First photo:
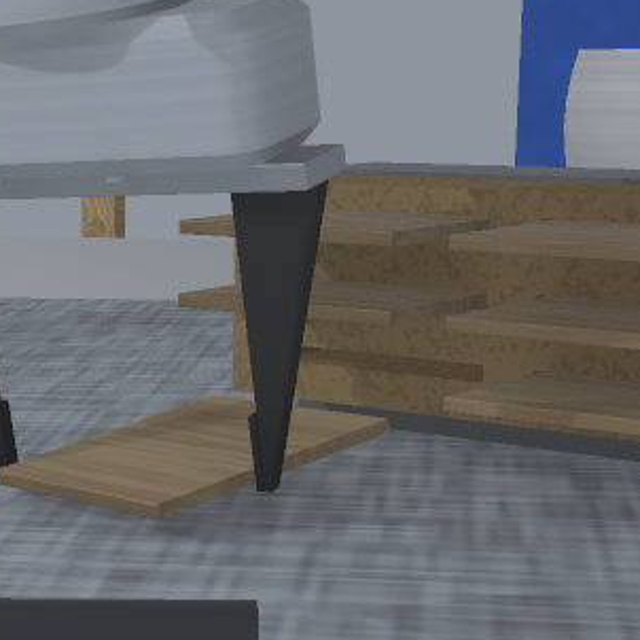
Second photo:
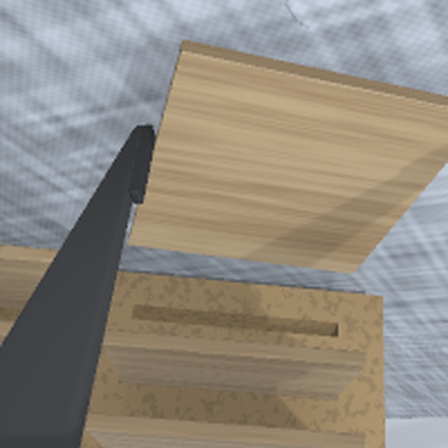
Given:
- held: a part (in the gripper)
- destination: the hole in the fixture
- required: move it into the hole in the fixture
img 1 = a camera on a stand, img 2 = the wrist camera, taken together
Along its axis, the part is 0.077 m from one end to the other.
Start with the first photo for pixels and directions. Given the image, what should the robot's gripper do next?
Swing the part's tail end 4.7 deg up in the image and 13.2 deg toward the camera, pivoting on its leading end. Roll it 3.3 deg clockwise, as seen from its tail end. Shift the part 9 mm up in the image and 3 mm toward the camera. Then slide it straight in.

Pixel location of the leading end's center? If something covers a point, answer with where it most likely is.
(297, 412)

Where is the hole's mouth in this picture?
(374, 362)

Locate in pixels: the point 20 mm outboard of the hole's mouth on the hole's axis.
(334, 371)

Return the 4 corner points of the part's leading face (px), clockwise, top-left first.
(214, 395), (388, 418), (390, 432), (216, 407)

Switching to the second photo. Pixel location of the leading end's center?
(245, 254)

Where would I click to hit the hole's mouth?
(236, 320)

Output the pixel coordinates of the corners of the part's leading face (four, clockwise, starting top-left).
(129, 233), (352, 263), (353, 274), (127, 245)

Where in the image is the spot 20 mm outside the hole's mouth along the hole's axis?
(239, 302)

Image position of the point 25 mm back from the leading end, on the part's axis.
(270, 209)

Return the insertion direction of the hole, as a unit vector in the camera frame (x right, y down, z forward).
[-0.12, 0.53, 0.84]

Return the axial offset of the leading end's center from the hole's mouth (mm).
37

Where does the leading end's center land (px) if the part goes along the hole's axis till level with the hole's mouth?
(239, 294)

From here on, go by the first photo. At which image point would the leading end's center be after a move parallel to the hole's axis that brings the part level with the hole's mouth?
(373, 394)

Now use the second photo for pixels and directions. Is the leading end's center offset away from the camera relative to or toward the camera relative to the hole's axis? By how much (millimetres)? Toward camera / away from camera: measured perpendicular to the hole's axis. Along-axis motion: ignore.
9 mm away

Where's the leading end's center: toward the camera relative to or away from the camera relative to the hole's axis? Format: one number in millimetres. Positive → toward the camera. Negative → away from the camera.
-9
